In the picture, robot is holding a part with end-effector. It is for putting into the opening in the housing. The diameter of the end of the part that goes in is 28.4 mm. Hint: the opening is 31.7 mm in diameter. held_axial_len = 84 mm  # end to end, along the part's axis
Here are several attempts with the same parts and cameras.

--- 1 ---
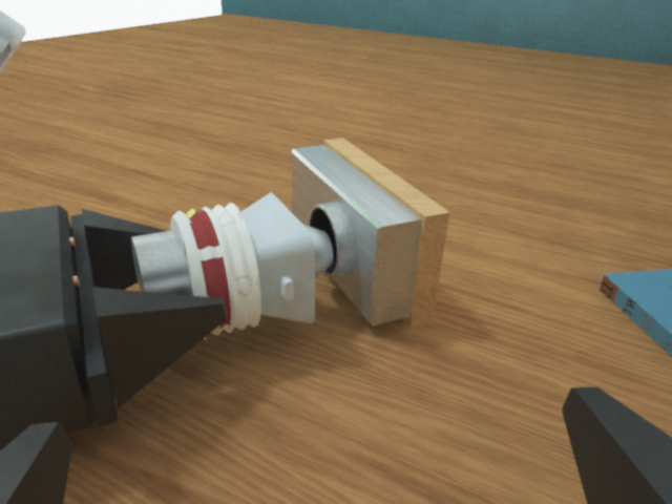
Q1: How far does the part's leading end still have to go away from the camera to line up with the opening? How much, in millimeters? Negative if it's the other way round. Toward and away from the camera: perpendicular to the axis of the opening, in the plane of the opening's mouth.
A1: 7.1
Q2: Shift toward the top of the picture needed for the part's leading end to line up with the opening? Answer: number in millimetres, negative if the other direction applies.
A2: 3.7
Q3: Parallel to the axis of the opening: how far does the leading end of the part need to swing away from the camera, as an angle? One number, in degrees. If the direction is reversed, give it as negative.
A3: 0
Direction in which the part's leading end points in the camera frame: [0.90, -0.18, 0.39]

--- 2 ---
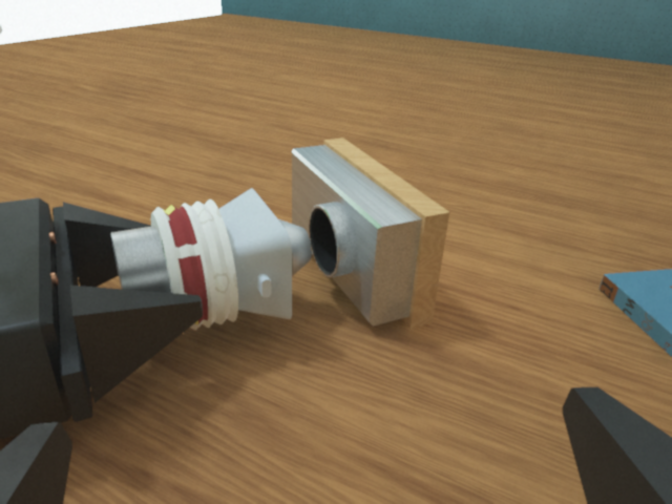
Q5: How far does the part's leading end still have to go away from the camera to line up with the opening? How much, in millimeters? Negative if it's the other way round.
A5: 0.0
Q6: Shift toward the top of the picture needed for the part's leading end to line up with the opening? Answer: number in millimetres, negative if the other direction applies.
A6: 0.0
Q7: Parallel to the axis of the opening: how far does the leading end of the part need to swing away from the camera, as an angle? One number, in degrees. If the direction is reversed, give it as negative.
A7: 0
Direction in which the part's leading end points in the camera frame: [0.90, -0.18, 0.39]

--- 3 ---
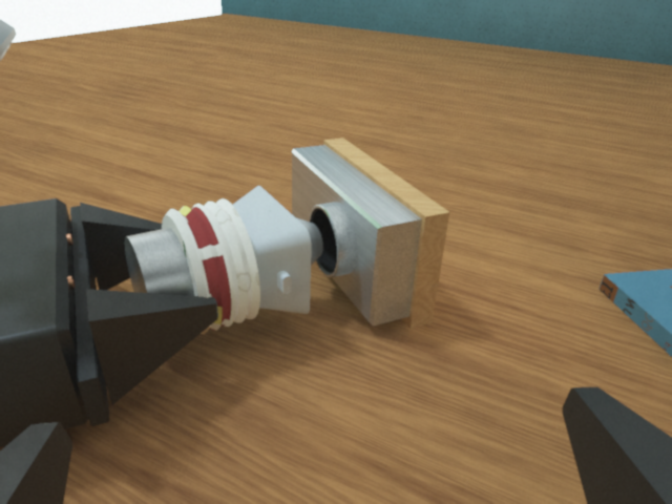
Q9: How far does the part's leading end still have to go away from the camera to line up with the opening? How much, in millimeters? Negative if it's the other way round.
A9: -1.6
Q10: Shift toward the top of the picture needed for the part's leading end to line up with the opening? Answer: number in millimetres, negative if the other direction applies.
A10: -1.5
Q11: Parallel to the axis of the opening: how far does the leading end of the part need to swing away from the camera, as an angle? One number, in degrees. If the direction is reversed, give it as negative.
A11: -5
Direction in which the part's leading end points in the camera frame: [0.86, -0.23, 0.46]

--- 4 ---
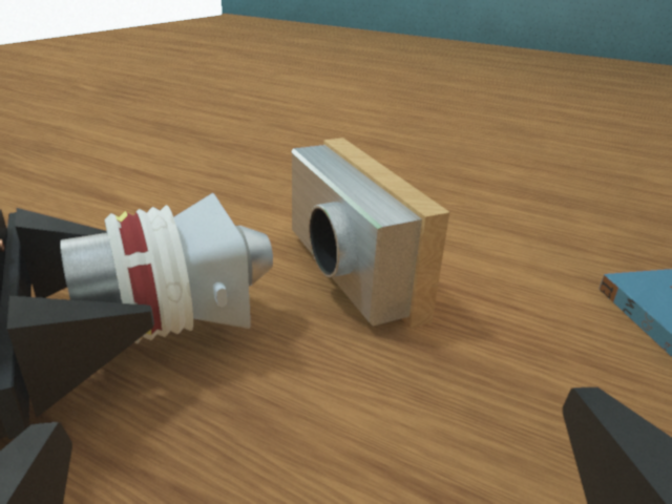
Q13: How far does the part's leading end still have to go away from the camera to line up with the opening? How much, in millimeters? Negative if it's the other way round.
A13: -0.4
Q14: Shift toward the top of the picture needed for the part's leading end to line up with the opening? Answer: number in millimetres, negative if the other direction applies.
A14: -0.3
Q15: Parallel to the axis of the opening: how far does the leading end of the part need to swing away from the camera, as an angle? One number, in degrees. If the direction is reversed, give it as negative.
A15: 0
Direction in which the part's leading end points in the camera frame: [0.90, -0.18, 0.39]

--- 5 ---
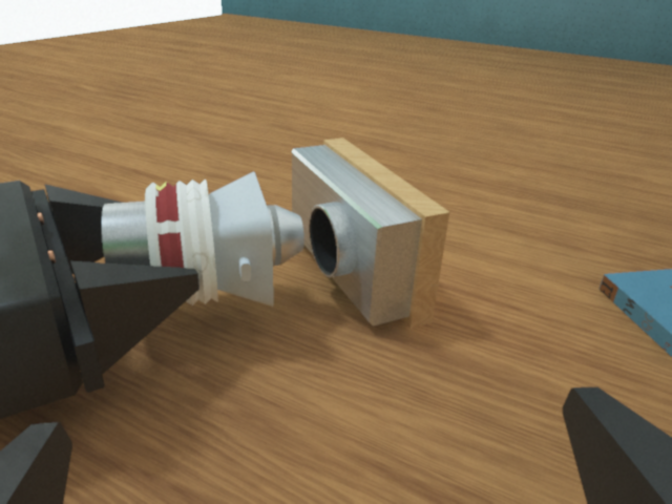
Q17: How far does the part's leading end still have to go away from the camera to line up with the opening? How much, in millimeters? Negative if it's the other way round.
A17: 3.6
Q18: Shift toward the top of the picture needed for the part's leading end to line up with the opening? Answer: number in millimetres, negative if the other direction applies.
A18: -6.0
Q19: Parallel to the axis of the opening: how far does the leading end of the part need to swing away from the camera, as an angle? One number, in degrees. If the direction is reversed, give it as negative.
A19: 9
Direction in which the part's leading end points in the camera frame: [0.96, -0.10, 0.24]

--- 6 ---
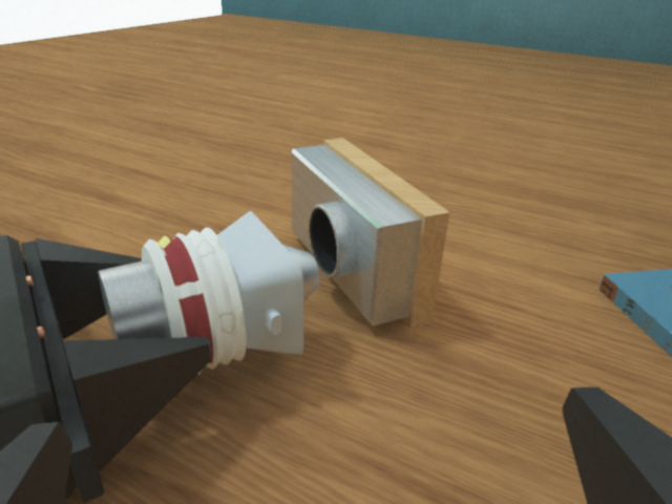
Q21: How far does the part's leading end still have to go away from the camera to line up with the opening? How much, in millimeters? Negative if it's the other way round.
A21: 19.8
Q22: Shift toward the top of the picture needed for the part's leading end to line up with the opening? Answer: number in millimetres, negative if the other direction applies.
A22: 12.3
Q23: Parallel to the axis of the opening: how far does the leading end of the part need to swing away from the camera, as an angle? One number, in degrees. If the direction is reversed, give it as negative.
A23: -3
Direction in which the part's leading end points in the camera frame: [0.87, -0.22, 0.43]

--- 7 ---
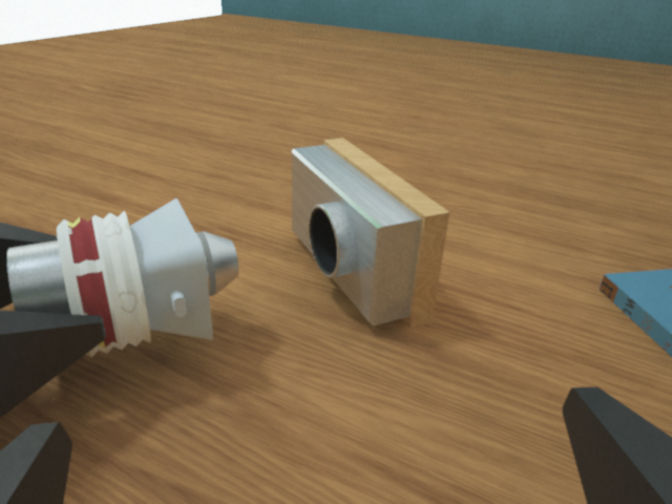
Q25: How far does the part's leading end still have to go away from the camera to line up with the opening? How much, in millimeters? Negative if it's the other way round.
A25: 5.4
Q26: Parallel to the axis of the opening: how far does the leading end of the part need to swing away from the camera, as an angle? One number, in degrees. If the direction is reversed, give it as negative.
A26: 0
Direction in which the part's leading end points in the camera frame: [0.90, -0.18, 0.39]

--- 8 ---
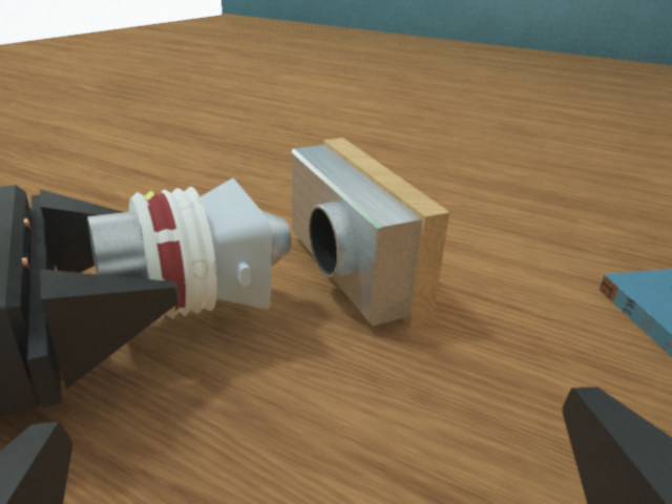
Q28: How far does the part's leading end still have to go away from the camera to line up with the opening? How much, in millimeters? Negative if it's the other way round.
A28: -3.1
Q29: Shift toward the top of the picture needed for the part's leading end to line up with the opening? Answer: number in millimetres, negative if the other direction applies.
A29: -5.8
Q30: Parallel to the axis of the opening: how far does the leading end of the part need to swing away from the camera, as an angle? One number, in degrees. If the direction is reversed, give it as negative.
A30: -3
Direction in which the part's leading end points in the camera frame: [0.89, -0.16, 0.43]
